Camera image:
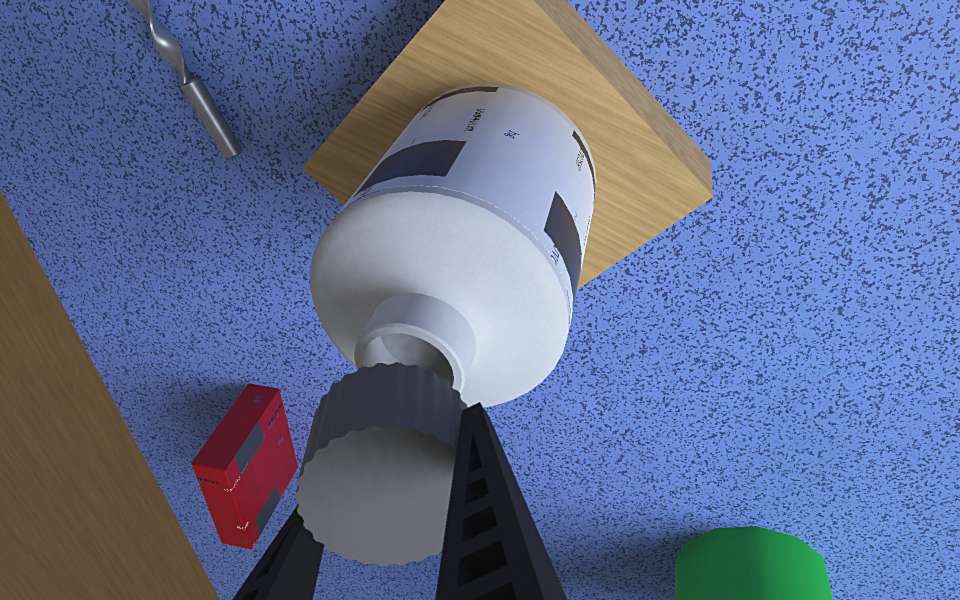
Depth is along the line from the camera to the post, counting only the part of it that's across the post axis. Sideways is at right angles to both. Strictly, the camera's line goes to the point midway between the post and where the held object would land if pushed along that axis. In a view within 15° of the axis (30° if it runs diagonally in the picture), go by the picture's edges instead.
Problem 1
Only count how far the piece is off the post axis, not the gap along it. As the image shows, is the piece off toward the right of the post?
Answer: Yes
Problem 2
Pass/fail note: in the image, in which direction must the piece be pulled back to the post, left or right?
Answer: Left
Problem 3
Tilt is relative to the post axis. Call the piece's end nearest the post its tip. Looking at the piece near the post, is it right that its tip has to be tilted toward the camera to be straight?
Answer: Yes
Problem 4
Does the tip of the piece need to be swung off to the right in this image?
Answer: Yes.
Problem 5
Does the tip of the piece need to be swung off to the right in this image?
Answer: Yes.
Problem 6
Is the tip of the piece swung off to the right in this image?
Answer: No.
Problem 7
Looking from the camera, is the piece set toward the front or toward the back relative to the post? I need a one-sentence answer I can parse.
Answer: It is set toward the front.
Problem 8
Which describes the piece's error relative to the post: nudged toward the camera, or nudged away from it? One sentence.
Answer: It's nudged toward the camera.
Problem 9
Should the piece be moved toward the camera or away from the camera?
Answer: away from the camera
